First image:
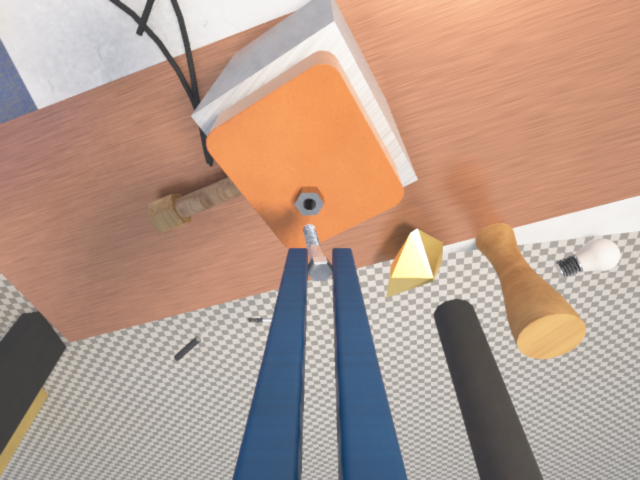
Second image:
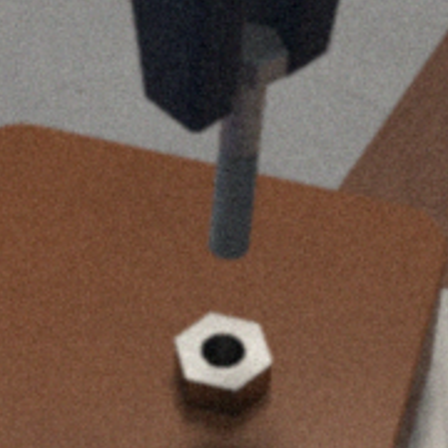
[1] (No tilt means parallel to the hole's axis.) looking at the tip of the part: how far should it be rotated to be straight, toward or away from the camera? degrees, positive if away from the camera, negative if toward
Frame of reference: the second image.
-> +9°
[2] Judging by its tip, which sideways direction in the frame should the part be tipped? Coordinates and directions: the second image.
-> Right
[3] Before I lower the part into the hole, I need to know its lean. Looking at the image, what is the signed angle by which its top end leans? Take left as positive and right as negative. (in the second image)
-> -3°
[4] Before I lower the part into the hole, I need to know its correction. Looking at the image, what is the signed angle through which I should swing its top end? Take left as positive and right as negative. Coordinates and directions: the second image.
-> 3°
